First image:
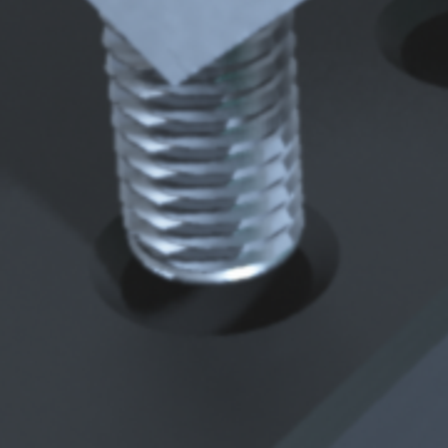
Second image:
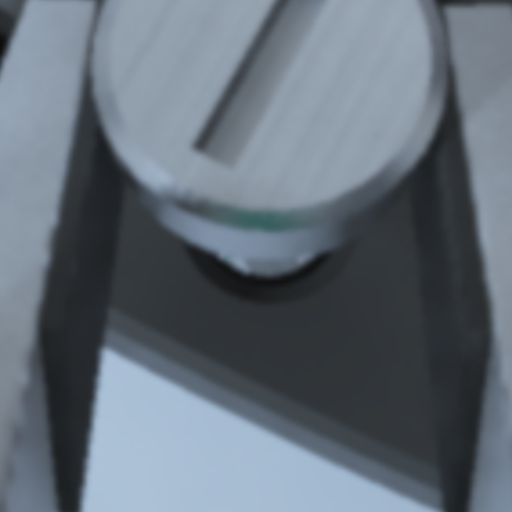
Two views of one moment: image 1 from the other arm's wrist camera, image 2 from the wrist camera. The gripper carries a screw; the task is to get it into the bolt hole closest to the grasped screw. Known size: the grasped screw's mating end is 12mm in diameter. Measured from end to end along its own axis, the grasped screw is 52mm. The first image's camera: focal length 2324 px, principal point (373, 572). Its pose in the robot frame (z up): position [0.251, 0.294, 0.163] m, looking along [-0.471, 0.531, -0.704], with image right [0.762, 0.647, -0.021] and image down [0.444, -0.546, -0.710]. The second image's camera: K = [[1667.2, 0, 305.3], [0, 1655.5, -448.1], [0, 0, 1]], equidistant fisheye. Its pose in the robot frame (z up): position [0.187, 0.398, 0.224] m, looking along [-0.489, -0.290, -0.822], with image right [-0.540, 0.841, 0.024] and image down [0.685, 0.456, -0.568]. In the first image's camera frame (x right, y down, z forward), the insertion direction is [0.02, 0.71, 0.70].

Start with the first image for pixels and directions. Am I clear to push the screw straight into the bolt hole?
Yes. It's lined up and straight, so slide it straight in.
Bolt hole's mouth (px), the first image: (214, 257)
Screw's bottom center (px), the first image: (215, 234)
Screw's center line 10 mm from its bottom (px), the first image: (204, 107)
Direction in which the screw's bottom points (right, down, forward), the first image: [0.02, 0.71, 0.70]
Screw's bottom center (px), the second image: (267, 214)
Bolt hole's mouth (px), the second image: (270, 216)
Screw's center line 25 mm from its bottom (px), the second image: (268, 152)
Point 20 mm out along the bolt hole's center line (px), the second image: (271, 169)
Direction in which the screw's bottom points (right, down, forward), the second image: [-0.02, 0.57, 0.82]
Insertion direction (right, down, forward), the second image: [-0.02, 0.57, 0.82]
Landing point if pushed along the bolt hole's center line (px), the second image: (267, 219)
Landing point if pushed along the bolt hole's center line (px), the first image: (217, 259)
